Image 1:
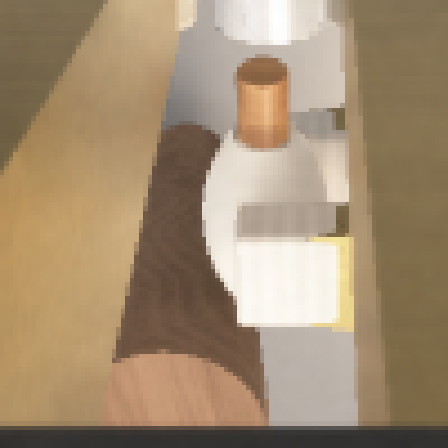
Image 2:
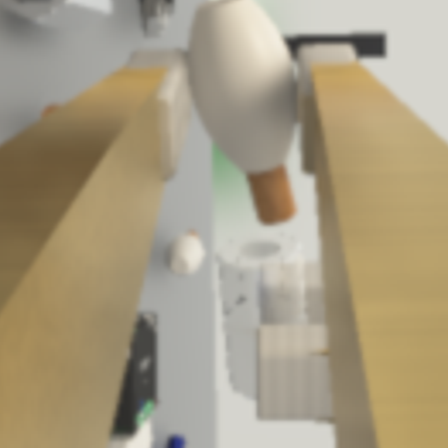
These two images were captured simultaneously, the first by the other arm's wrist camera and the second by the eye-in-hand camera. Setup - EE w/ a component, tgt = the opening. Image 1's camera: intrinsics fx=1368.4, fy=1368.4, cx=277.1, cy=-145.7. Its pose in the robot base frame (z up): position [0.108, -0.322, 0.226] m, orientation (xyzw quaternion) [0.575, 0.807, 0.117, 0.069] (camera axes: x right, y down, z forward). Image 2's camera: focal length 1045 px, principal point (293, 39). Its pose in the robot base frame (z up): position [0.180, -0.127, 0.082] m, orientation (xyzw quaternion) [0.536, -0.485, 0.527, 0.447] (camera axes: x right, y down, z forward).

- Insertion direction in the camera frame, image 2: [0.07, 0.97, 0.22]
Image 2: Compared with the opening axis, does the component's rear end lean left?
Yes
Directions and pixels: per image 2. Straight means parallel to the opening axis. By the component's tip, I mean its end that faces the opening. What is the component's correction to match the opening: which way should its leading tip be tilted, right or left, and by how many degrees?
Left, 9 degrees
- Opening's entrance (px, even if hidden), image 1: (270, 22)
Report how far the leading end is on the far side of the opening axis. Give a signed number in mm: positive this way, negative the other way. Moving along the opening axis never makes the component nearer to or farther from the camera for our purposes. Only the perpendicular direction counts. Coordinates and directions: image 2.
1
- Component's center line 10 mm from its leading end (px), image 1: (264, 136)
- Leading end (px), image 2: (277, 216)
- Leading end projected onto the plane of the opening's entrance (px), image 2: (280, 245)
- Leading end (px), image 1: (262, 71)
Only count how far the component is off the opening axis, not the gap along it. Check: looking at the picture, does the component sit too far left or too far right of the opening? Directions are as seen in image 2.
Too far right
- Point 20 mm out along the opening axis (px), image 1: (274, 165)
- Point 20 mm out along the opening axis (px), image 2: (248, 131)
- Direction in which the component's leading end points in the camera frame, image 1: [-0.02, -0.89, -0.45]
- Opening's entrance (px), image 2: (258, 249)
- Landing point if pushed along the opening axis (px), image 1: (261, 34)
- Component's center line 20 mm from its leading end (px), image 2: (247, 100)
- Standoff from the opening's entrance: 5 mm
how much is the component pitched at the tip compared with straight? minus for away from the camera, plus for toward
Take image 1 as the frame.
+9°
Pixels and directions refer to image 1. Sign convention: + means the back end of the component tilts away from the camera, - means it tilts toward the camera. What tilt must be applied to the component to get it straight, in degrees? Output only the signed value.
-9
